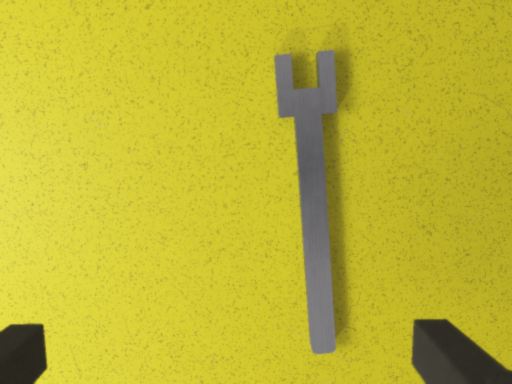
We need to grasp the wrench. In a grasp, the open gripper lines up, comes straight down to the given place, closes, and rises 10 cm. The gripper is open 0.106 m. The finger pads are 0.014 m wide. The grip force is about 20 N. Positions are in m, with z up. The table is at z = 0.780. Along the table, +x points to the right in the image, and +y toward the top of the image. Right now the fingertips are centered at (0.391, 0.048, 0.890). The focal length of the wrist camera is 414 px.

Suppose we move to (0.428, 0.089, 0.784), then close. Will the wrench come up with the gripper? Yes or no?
Yes

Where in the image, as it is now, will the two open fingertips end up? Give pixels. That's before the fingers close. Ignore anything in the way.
(208, 171) and (409, 170)

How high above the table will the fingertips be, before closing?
0.004 m

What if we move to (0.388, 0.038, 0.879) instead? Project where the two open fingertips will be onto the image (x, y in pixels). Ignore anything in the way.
(56, 359) and (389, 355)

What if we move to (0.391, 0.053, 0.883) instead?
(55, 321) and (405, 316)

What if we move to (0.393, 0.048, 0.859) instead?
(93, 303) and (385, 299)

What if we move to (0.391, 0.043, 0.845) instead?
(102, 300) and (368, 296)
